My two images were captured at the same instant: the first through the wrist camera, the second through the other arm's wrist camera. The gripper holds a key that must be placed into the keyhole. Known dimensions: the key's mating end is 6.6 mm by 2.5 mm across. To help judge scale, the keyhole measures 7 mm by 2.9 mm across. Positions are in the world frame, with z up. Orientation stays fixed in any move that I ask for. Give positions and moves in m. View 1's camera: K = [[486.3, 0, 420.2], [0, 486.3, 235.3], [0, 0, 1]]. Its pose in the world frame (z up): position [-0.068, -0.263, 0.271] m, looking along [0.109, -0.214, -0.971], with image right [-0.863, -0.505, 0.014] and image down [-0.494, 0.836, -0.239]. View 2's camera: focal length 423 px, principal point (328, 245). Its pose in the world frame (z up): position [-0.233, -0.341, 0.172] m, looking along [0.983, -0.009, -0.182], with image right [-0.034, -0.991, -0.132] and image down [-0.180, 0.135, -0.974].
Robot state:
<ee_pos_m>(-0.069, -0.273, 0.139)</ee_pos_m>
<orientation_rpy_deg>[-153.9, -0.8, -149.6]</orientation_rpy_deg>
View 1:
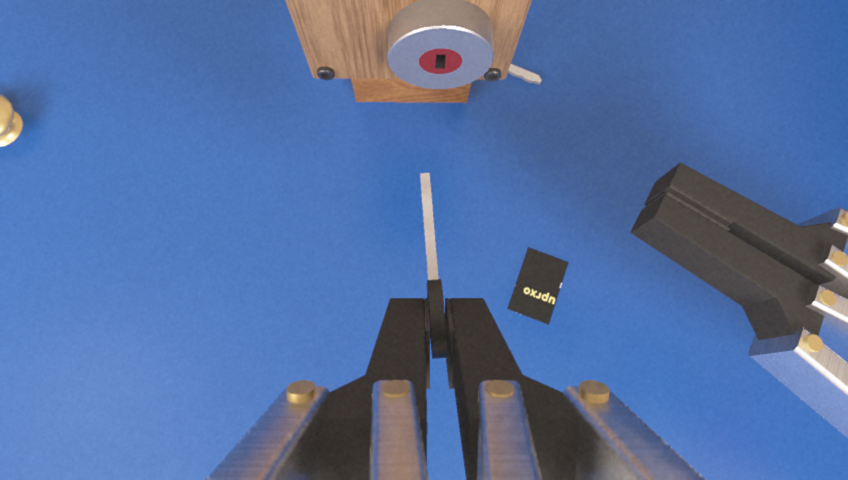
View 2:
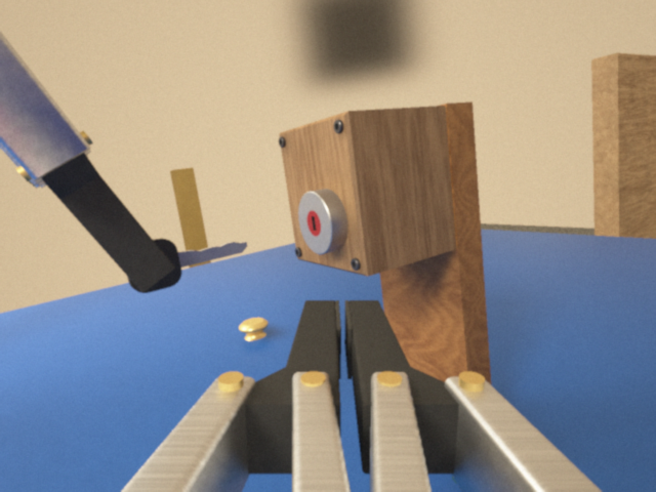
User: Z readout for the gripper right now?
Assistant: 0.139 m
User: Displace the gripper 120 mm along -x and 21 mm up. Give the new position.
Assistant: (-0.189, -0.273, 0.160)
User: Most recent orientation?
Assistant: [-153.9, -0.8, -149.6]
